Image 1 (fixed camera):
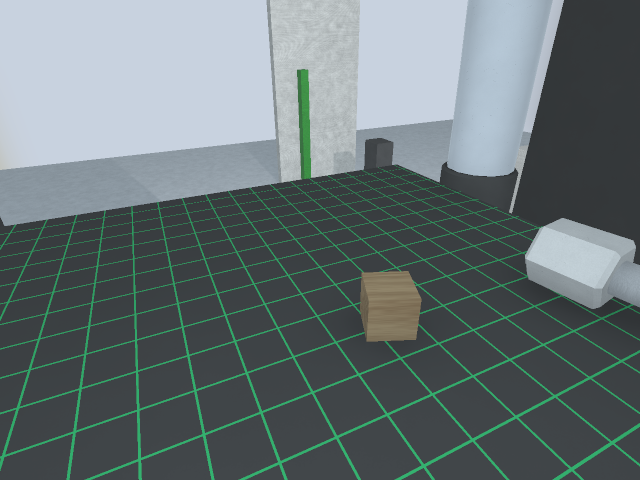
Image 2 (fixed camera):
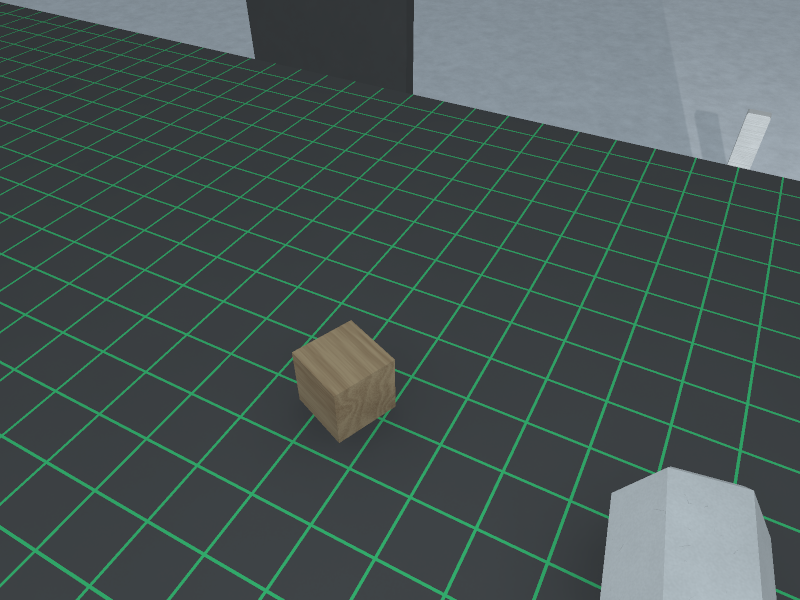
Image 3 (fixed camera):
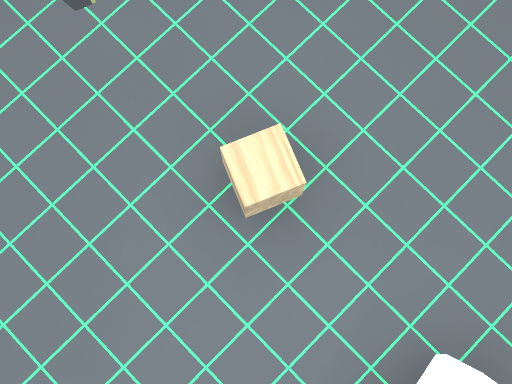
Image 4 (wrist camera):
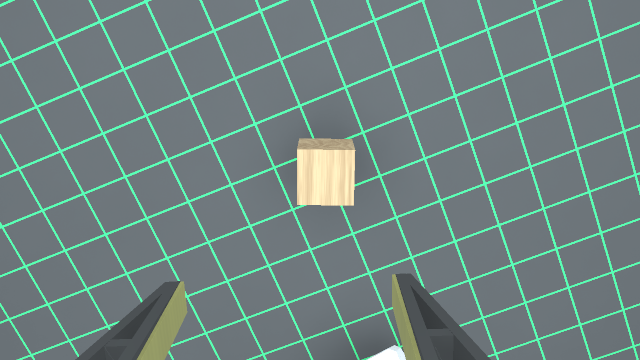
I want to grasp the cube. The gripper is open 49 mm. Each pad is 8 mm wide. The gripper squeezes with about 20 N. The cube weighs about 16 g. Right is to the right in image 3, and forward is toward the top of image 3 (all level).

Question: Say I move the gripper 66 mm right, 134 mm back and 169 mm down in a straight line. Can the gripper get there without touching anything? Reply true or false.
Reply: false
